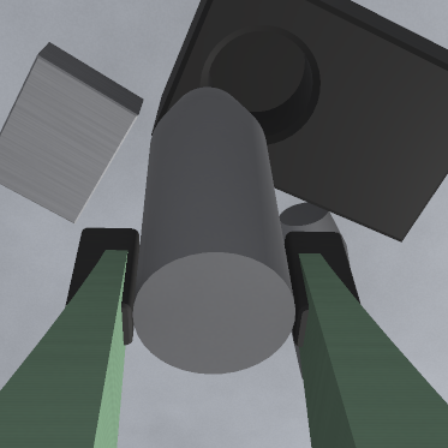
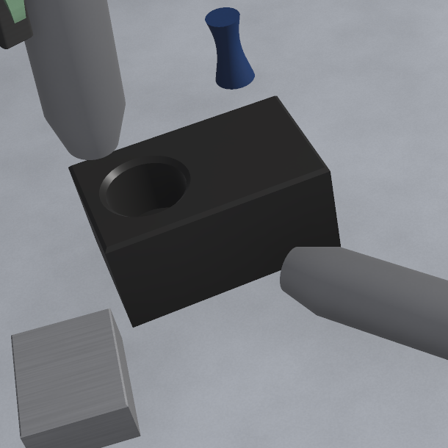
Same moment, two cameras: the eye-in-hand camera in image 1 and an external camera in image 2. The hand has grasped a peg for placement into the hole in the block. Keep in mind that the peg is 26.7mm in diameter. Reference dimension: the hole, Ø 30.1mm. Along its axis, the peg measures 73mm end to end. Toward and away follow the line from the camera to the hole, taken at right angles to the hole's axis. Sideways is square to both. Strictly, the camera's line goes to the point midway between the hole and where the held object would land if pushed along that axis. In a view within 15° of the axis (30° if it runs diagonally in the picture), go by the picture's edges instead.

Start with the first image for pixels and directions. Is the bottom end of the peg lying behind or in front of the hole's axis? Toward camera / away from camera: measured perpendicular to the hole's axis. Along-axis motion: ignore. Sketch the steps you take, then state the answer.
The first image: tip at (207, 121), hole at (260, 87)
The second image: tip at (92, 142), hole at (145, 185)
Let g be the gap along the axis, d the offset away from the first image's camera, and s the offset to the right in the first image
s ≈ -14.2 mm
In the first image it looks 5.7 mm out along the axis: 0.28 g + 0.95 d + 0.12 s = 5.7
In the second image it looks 18.9 mm out along the axis: 0.78 g - 0.53 d + 0.34 s = 18.9
Solving: g = 29.8 mm, d = -1.0 mm
So: In front
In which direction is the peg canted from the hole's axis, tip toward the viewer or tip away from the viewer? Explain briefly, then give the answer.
If it were straight, the peg would be seen about 19° from end-on
It's seen about 26° from end-on
Its rear end leans 26 - 19 = 7° away from the viewer, so its tip points toward the viewer
So: Toward
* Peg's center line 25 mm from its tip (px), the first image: (209, 172)
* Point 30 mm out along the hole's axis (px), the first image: (265, 123)
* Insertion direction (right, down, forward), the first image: [0.01, -0.53, 0.85]
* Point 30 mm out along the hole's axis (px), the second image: (124, 121)
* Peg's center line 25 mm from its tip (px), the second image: (79, 84)
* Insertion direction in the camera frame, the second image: [0.07, 0.68, 0.73]
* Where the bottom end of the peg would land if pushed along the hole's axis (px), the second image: (114, 206)
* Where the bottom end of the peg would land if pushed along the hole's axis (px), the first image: (209, 86)
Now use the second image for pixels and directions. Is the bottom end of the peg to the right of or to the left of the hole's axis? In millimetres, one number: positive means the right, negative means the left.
-12.7
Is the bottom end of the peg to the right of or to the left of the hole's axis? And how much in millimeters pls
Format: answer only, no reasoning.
12.7 mm left
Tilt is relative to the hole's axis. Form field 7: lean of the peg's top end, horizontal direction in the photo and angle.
Right, 5°
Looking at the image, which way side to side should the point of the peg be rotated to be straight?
Right
